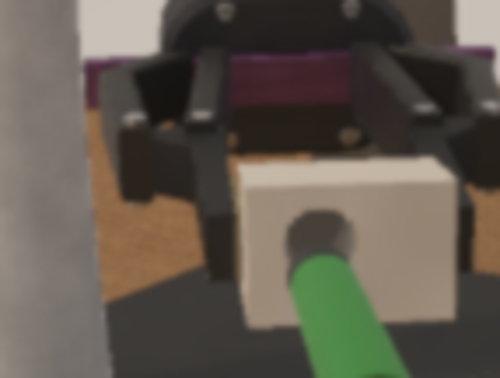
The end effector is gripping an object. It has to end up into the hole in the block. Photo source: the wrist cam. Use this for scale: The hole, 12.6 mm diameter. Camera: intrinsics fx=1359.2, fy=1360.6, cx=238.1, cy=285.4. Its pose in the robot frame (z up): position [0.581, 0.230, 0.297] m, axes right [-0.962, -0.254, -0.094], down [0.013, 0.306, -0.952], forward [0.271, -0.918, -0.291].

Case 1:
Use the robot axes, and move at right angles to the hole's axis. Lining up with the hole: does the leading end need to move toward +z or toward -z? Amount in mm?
+z, 0.8 mm

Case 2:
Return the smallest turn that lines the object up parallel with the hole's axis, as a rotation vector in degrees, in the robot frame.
[0, 0, 0]

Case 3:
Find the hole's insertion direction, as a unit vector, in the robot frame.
[0.30, -0.95, -0.04]

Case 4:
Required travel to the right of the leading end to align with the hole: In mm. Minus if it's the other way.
2.1

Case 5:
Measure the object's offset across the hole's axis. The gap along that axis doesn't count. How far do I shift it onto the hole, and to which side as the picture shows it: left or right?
2.1 mm to the right

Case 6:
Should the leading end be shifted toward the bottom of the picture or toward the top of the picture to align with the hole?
up

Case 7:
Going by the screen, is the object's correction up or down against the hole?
The correction is up on the screen.
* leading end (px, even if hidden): [318, 275]
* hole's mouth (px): [320, 243]
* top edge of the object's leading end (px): [319, 248]
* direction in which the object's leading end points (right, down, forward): [-0.04, -0.25, 0.97]
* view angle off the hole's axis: 14°

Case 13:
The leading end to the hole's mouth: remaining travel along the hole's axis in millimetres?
Unclear when looking along the axis: about 9 to 34 mm. A look from the side would settle it.
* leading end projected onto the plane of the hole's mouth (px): [308, 249]
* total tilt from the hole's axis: 0°
